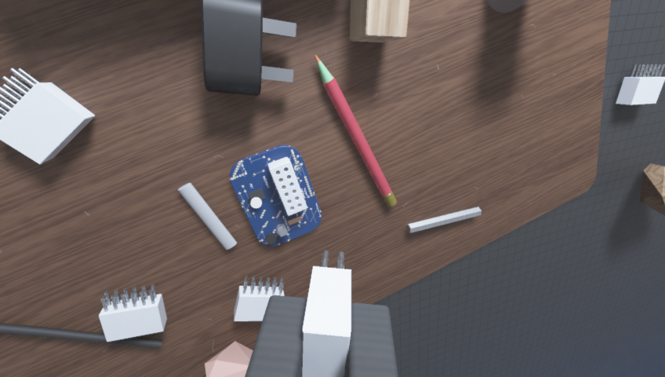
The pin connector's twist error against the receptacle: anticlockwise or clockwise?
The twist error is clockwise.
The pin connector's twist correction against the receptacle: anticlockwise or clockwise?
The twist correction is anticlockwise.
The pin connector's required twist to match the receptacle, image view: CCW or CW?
CCW
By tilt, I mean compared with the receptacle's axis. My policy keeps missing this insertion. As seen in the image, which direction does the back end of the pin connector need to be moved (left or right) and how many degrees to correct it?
Right, 21 degrees
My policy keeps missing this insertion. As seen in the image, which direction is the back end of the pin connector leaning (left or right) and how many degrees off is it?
Left, 21 degrees
